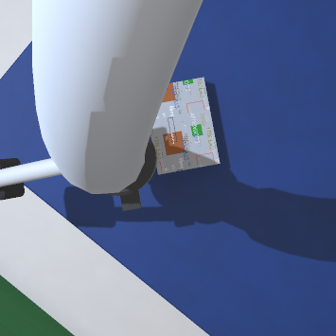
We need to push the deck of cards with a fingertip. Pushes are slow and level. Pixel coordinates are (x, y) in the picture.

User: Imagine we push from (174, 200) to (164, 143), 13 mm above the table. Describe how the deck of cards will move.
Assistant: It slides, and turns clockwise by about 15° (seen from above).
